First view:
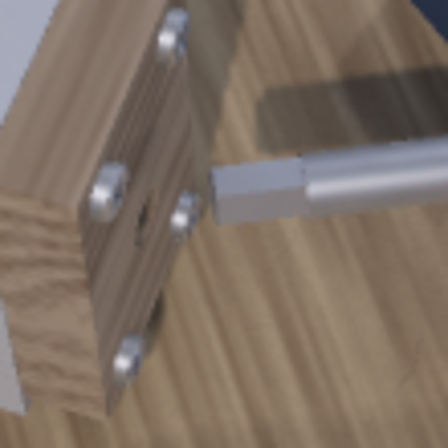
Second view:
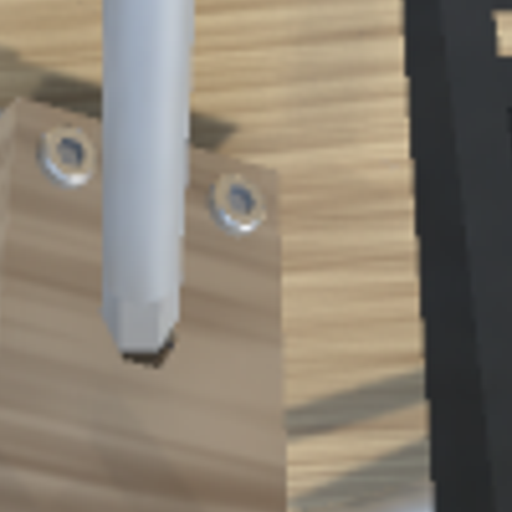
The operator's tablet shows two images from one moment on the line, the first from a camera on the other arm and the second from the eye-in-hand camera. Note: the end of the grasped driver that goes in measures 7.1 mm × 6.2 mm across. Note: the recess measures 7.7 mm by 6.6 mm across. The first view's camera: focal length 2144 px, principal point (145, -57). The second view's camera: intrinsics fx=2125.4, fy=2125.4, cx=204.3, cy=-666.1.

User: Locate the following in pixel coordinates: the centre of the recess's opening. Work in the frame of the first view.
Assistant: (146, 218)
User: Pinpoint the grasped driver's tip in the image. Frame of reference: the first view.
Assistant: (211, 197)
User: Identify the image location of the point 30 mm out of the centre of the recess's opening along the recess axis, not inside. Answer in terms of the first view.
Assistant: (417, 297)
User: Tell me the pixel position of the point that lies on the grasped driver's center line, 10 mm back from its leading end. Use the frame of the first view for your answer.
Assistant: (304, 186)
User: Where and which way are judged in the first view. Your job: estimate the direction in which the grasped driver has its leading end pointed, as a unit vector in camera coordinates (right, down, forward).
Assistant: [-0.99, 0.12, -0.02]
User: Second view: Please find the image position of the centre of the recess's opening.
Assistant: (142, 329)
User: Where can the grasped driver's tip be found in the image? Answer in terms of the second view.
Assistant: (139, 318)
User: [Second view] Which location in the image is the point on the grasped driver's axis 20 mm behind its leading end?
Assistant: (143, 206)
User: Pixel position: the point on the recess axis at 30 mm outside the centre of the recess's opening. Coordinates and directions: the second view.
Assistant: (297, 181)
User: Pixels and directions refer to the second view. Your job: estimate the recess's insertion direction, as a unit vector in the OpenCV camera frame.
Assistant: [-0.47, 0.69, 0.55]
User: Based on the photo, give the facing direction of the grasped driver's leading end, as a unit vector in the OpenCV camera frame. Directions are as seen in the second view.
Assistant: [-0.03, 0.77, 0.63]
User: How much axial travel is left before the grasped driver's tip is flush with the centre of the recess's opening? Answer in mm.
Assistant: 6.3 mm
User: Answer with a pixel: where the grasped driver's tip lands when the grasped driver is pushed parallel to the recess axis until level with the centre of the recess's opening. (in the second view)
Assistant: (109, 348)
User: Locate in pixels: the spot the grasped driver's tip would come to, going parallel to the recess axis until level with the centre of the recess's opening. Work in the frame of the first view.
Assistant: (155, 181)
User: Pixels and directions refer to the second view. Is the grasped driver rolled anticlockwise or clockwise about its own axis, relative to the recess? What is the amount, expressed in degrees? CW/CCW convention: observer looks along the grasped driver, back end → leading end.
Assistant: 0.0°
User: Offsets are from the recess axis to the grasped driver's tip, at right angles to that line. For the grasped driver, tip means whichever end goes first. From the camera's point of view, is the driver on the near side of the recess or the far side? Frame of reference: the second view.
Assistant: The near side.
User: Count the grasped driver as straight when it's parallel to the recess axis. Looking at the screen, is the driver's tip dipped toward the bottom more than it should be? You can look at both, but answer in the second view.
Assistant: Yes
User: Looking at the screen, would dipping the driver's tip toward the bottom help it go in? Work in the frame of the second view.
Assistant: No
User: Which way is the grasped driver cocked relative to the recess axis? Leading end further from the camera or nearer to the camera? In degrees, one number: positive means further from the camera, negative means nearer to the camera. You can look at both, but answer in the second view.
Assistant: +18.2
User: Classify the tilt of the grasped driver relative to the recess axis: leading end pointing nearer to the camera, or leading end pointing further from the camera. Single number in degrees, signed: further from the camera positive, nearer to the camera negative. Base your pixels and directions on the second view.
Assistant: +18.2
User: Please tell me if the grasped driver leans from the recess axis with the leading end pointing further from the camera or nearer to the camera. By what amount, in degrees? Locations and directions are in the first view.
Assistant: 12.2° nearer
